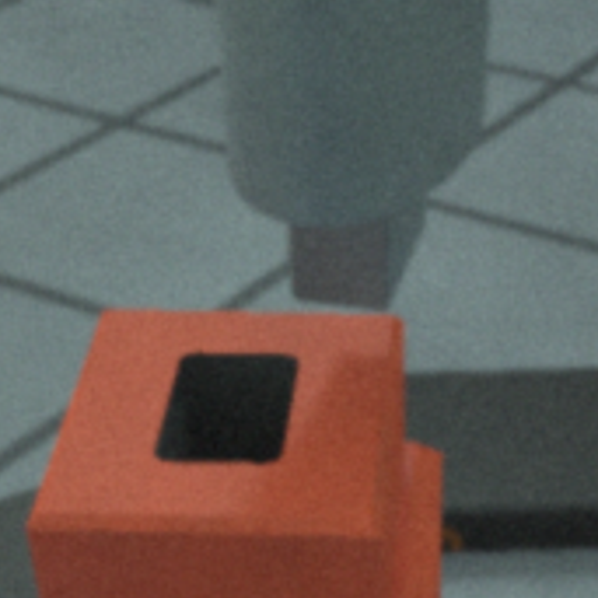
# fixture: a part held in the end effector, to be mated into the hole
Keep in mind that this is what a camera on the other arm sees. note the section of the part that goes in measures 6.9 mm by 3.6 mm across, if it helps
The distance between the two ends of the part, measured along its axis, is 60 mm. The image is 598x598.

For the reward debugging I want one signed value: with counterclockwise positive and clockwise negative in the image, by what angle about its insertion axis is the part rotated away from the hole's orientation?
-10°
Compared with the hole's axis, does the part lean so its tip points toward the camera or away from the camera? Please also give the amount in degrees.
Away, 2 degrees
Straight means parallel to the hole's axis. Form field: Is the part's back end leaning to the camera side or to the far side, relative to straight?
The back end leans 2° to the camera side.
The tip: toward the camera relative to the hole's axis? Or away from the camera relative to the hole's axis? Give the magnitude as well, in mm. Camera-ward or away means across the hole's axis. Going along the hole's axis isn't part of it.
Away, 4 mm
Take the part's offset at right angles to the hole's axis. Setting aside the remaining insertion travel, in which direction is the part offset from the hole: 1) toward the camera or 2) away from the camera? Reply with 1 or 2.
2
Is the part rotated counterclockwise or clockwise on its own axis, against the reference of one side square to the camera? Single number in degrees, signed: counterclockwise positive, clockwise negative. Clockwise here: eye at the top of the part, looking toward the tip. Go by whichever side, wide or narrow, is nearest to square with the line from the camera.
-14
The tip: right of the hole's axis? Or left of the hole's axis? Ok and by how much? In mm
Right, 5 mm
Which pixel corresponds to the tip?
(361, 263)
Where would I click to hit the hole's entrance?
(229, 405)
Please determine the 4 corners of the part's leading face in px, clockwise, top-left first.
(335, 215), (427, 226), (388, 314), (289, 302)
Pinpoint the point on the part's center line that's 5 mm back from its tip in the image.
(359, 124)
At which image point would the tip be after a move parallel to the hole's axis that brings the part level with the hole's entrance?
(363, 343)
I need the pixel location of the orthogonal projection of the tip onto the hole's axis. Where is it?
(221, 323)
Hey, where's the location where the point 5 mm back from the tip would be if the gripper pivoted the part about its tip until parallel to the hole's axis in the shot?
(357, 123)
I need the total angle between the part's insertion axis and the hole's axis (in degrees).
2 degrees
